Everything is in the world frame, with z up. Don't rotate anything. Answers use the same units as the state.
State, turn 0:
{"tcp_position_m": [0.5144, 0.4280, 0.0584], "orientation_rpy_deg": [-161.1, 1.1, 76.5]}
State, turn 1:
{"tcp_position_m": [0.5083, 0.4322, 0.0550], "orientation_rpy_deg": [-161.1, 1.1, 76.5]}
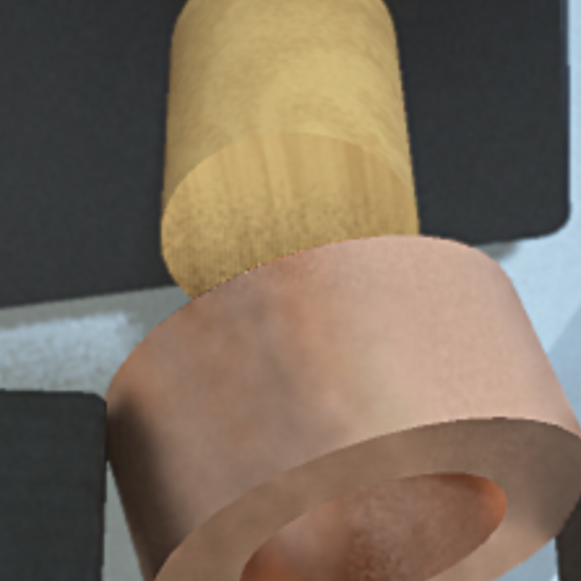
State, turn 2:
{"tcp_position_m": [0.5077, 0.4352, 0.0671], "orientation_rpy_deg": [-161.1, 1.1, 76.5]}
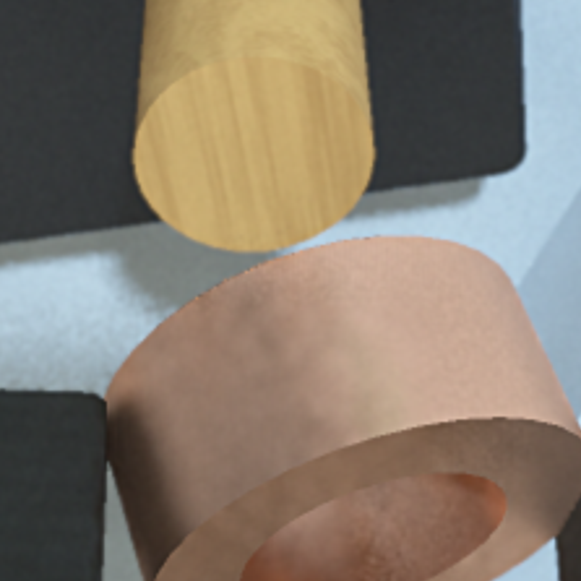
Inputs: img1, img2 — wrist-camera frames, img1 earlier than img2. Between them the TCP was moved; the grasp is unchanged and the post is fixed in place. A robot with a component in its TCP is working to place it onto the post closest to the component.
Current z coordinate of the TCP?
0.0671

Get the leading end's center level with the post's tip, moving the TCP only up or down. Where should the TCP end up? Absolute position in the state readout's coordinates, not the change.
[0.5077, 0.4352, 0.0466]
